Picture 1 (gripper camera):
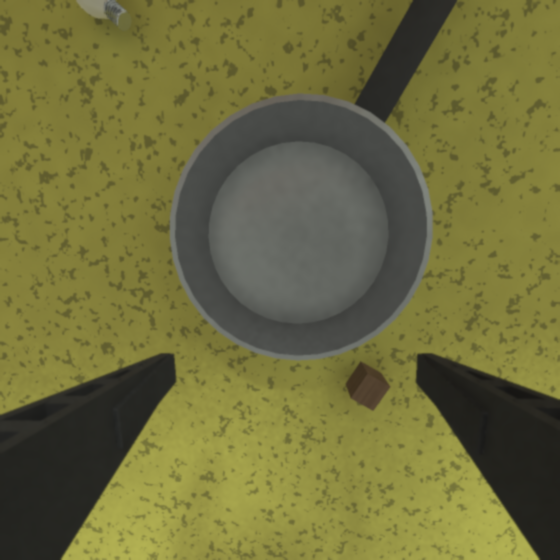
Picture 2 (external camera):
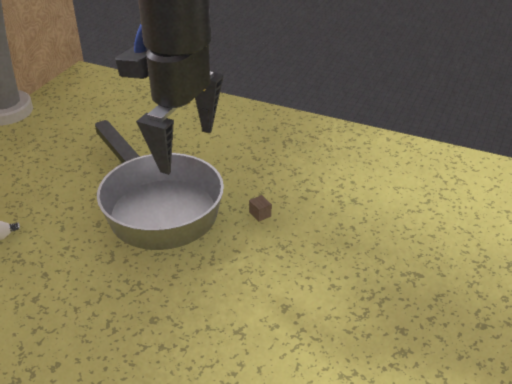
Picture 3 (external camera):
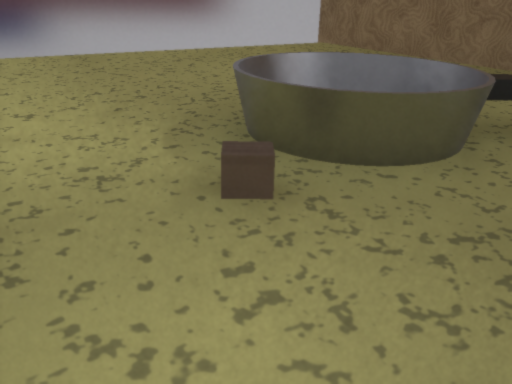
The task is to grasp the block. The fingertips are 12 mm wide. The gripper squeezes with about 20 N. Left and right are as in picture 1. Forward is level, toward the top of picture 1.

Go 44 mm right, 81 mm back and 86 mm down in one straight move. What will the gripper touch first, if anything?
Nothing
